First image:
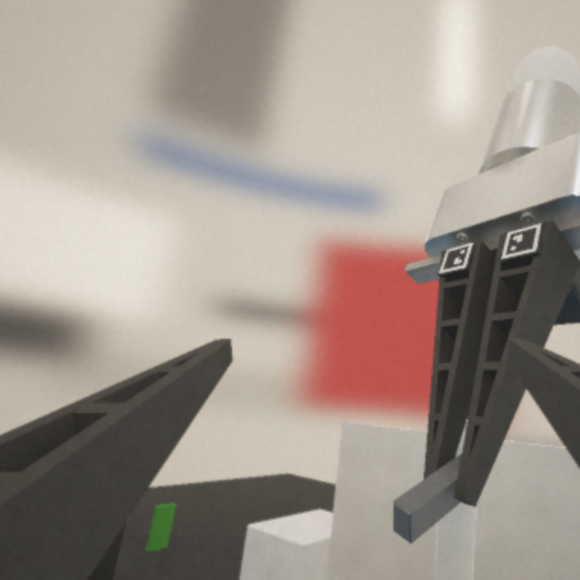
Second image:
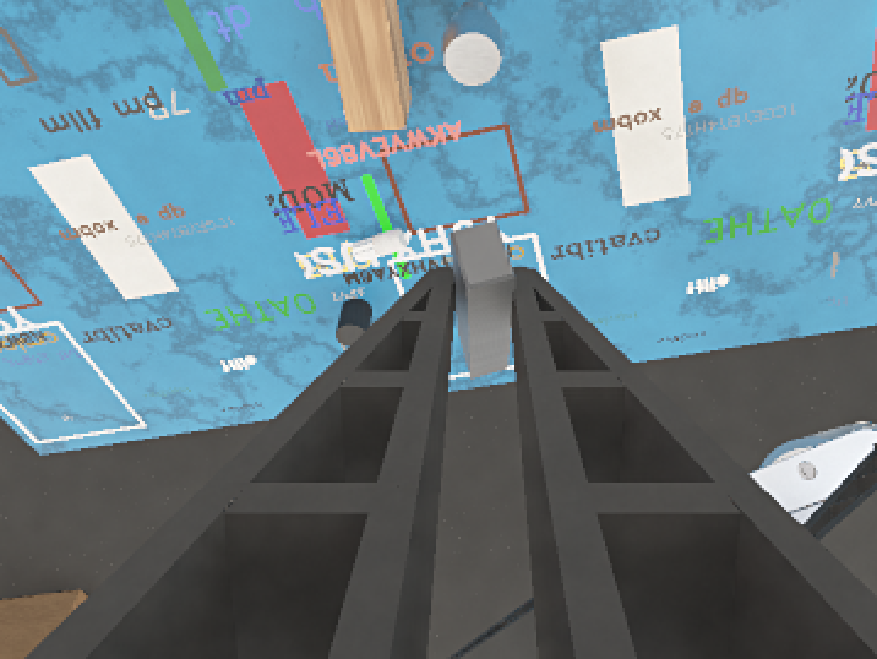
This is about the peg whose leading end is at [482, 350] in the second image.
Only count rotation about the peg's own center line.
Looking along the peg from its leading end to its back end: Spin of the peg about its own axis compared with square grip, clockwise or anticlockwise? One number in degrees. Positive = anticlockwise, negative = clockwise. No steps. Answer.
-16
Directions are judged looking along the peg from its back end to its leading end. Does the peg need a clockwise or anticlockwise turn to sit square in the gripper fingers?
Clockwise
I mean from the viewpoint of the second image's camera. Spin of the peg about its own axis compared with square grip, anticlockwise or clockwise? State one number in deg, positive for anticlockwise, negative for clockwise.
+16
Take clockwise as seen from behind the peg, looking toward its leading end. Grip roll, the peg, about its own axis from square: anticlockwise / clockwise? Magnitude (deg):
Anticlockwise, 16°
